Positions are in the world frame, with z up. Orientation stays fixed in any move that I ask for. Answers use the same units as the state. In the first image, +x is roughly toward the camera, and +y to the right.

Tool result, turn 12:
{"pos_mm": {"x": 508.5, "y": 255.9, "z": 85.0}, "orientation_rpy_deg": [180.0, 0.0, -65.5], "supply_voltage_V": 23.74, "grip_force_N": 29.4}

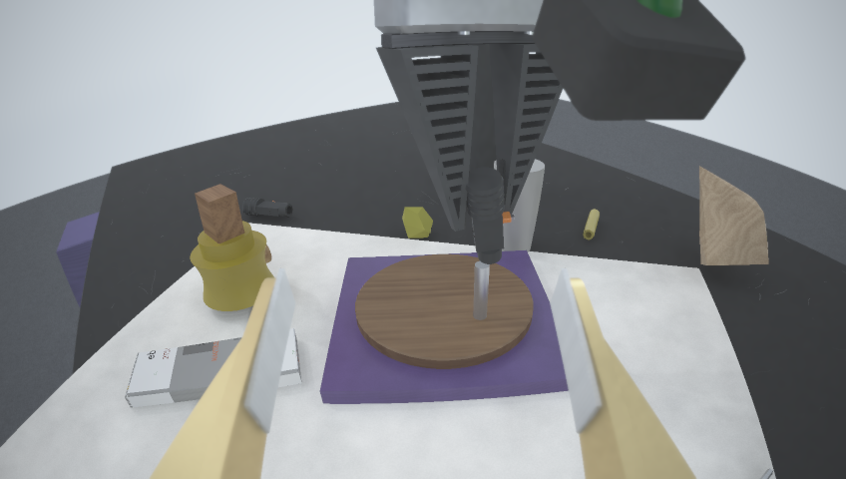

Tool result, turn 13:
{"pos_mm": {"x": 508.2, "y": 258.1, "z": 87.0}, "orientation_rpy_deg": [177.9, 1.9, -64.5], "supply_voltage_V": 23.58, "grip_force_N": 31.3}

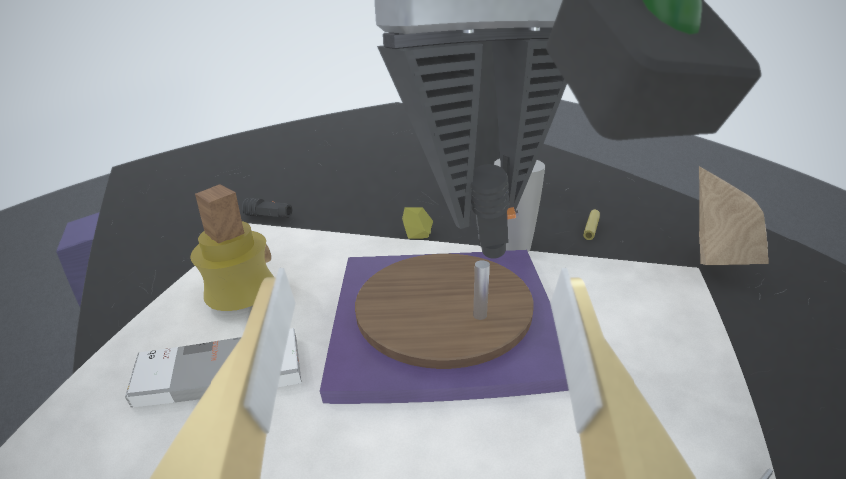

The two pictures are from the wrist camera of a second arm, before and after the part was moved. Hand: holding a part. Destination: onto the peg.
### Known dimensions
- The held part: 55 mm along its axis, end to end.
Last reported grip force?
31.3 N
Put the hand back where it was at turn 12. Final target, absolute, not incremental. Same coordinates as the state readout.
{"x": 508.5, "y": 255.9, "z": 85.0}
